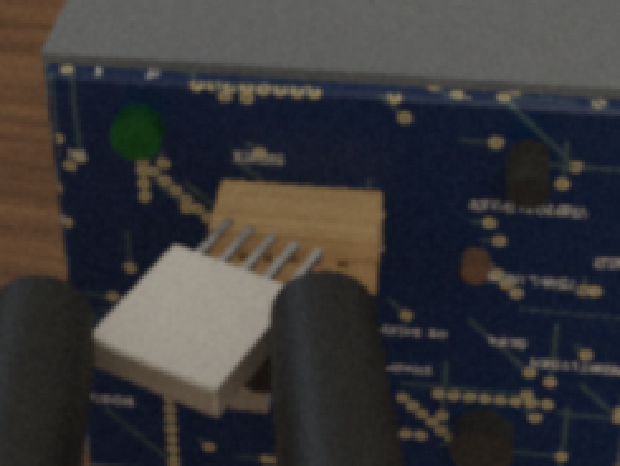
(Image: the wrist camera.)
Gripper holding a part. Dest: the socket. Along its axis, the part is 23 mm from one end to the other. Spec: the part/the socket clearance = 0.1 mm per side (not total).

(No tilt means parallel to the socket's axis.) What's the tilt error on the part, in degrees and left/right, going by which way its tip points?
21° right
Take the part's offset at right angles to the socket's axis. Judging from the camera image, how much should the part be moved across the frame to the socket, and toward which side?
2.3 mm toward the right
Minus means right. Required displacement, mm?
-2.3 mm
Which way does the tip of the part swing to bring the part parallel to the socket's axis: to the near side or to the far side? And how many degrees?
far side, 4°
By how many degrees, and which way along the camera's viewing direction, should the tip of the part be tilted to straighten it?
4° away from the camera
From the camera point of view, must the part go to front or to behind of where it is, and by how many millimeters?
To behind, 5.5 mm
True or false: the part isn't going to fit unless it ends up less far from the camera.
False
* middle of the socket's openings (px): [291, 261]
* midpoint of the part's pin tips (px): [274, 236]
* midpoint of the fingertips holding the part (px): [181, 334]
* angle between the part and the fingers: 33°
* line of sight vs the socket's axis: 41°
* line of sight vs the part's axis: 48°
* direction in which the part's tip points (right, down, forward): [0.54, -0.51, 0.67]
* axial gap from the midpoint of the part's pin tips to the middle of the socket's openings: 3.2 mm
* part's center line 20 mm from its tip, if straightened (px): [244, 376]
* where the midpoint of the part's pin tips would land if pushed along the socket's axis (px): [278, 216]
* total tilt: 22°
